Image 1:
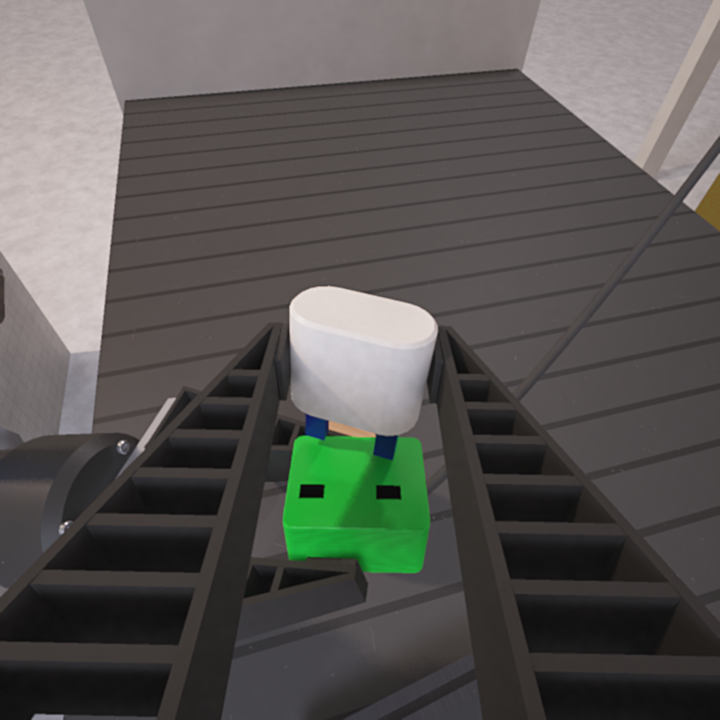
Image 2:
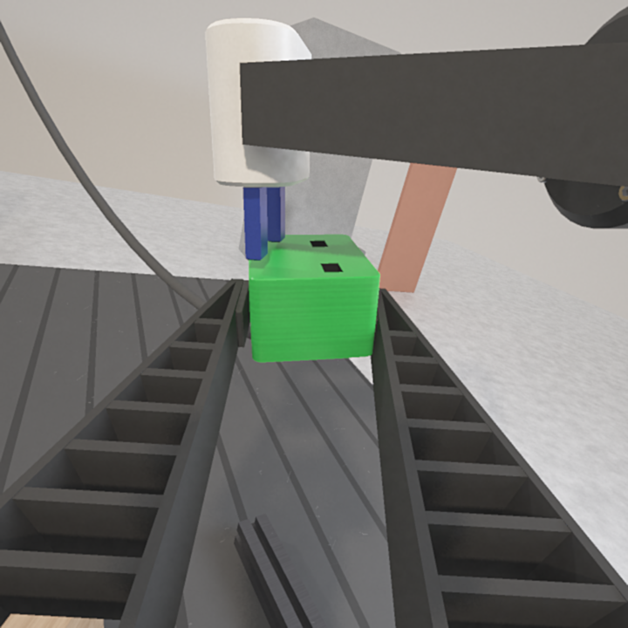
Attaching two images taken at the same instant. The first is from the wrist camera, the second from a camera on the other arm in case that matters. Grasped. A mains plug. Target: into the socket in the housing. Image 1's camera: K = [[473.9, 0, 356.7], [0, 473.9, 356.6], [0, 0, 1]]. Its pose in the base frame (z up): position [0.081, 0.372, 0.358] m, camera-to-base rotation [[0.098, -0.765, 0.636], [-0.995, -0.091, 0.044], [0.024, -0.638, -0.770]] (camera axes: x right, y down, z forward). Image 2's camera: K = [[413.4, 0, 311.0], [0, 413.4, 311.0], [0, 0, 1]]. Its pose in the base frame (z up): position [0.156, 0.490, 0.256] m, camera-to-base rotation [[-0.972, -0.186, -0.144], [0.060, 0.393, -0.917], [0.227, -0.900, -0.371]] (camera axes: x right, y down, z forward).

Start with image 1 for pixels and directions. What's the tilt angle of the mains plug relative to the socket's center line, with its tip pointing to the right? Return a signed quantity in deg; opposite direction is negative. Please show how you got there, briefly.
Tip at (350, 444)
30 mm back along its center line: (357, 370)
If it were straight, that would be at (349, 370)
The difference has a component of 8.1 px to the right
At about 3.68 px/mm, that's 8.1 / 3.68 = 2.2 mm
Its back end leans asin(2.2 / 30) = 4° that way, so its tip points to the left
So: -4

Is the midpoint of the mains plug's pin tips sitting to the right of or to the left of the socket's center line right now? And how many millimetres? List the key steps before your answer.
Tip at (350, 444), socket at (350, 491)
Gap along the axis ≈ 2.2 mm
Pushed straight in, it lands at (350, 448)
Its miss has a component of 0.4 px to the right
Scale that way ≈ 3.33 px/mm
Offset = 0.4 / 3.33 = 0.1 mm
So: Right, 0.1 mm

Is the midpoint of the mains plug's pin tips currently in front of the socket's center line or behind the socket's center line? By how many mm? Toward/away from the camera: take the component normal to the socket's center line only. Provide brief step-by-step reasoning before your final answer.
Image 1: tip at (350, 444), socket at (350, 491)
Image 2: tip at (267, 248), socket at (324, 254)
Let g be the gap along the axis, d the offset away from image 1's camera, and s the offset to the right in image 1
s ≈ 0.1 mm
In image 1 it looks 14.2 mm out along the axis: 0.58 g + 0.81 d = 14.2
In image 2 it looks 1.1 mm out along the axis: 0.95 g - 0.06 d + 0.29 s = 1.1
Solving: g = 2.1 mm, d = 16.0 mm
So: Behind, 16.0 mm

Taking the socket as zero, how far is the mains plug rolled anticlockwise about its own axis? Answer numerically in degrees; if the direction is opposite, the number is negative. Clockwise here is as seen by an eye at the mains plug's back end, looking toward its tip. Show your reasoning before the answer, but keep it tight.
Across its tip, its midline runs from (307, 431) to (394, 456)
Matched to the socket, that would run from (304, 441) to (395, 446)
So it's rolled about 16° clockwise
So: -16

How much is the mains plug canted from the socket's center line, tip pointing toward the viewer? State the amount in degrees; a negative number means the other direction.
0

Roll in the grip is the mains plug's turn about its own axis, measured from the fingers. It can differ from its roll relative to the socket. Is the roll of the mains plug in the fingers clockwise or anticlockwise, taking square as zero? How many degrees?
Clockwise, 16°
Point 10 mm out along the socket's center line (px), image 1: (349, 469)
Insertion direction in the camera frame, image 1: [0.00, 0.78, 0.62]
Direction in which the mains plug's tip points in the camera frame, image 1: [-0.08, 0.78, 0.62]
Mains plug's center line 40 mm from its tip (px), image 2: (264, 83)
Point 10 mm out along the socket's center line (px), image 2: (326, 219)
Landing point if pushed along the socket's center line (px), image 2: (267, 256)
